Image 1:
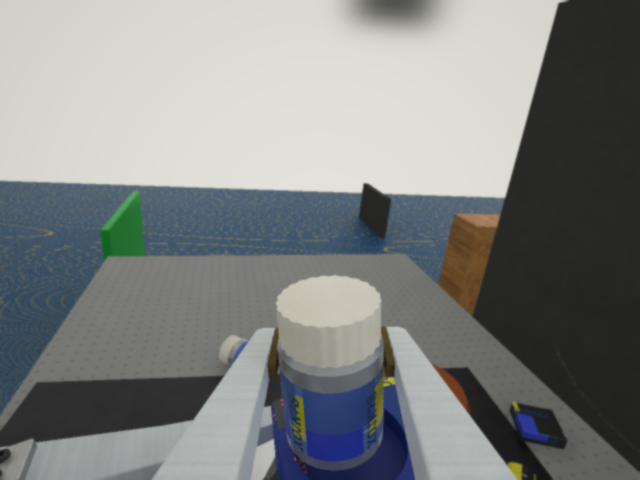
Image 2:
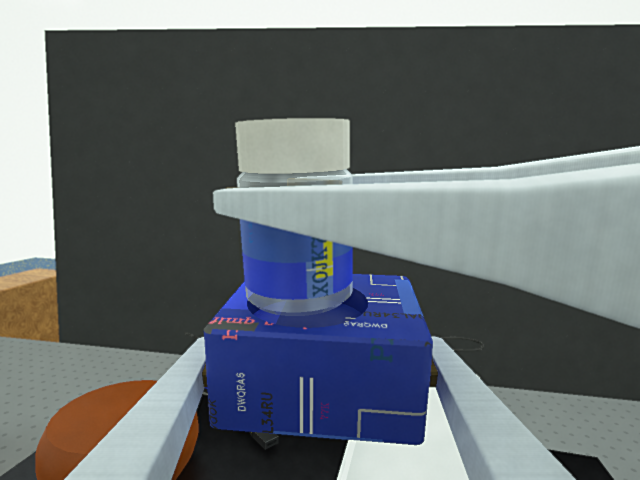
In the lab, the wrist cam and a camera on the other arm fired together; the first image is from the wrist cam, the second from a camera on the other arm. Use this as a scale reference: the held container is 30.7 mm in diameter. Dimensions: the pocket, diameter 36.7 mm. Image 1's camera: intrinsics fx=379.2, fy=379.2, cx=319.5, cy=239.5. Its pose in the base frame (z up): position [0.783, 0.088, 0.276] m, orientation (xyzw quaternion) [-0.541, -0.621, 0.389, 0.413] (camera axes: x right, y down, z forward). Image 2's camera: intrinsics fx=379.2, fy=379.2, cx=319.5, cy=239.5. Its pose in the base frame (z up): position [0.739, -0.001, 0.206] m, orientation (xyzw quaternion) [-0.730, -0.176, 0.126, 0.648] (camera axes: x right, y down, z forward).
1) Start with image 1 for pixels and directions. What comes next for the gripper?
Move the held container 5 mm right. Then slide it straight in.
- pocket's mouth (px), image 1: (350, 440)
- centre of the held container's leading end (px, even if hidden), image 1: (334, 431)
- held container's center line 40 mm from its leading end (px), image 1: (329, 324)
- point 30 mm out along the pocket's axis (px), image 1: (350, 365)
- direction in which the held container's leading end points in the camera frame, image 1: [0.05, 0.94, 0.34]
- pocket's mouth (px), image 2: (307, 300)
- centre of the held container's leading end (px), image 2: (299, 295)
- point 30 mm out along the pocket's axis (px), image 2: (308, 202)
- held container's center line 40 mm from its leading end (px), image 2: (294, 155)
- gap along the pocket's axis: 3 mm
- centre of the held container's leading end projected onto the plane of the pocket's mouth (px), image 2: (299, 305)
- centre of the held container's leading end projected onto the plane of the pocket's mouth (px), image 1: (334, 438)
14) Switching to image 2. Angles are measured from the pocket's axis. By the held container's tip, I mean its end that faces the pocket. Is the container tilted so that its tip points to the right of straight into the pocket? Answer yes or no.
yes
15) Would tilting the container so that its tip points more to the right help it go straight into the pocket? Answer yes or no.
no
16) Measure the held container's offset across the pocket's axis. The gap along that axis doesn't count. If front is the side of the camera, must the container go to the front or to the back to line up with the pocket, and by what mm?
To the back, 4 mm.
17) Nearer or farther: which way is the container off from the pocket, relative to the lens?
Nearer
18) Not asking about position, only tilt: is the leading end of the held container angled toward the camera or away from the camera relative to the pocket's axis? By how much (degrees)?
away, 1 degree
